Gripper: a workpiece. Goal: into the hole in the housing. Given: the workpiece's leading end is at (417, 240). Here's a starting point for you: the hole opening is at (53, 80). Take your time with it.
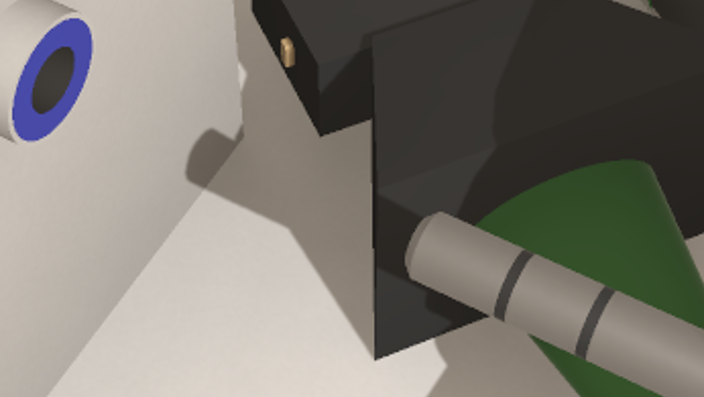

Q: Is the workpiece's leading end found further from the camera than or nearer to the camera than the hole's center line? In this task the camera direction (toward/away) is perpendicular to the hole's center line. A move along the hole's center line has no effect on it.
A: further
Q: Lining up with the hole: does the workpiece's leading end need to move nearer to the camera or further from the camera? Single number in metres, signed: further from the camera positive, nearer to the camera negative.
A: -0.0019
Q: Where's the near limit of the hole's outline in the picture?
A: (37, 72)
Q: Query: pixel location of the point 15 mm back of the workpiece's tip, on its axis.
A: (575, 313)
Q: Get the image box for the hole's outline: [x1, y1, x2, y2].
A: [31, 46, 74, 113]
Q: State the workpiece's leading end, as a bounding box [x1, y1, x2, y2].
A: [404, 217, 429, 264]
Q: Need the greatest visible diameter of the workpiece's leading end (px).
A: 51
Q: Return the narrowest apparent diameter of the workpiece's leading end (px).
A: 13
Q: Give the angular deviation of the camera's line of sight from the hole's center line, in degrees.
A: 63.0
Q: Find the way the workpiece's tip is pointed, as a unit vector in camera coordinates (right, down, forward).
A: [-0.87, -0.38, 0.30]
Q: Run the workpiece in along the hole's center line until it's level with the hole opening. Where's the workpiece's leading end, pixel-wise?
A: (64, 79)
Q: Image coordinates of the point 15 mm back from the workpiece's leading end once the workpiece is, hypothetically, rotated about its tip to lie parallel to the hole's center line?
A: (575, 313)
